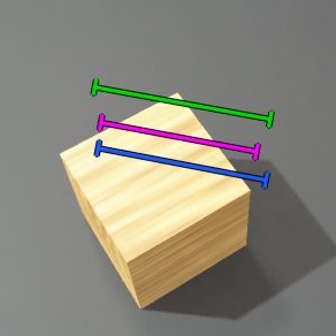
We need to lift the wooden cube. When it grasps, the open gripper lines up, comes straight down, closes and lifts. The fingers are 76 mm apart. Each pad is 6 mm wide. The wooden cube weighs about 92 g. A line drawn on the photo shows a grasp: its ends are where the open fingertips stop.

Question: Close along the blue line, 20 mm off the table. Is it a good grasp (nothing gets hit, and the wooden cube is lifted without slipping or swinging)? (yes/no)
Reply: no
